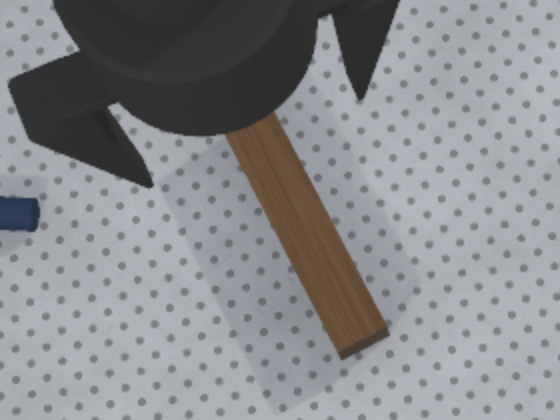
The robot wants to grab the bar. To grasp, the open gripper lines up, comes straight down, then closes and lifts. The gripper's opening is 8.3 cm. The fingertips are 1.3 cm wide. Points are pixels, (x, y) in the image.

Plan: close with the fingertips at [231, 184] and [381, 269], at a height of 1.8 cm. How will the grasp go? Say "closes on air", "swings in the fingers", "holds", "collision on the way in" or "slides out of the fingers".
slides out of the fingers
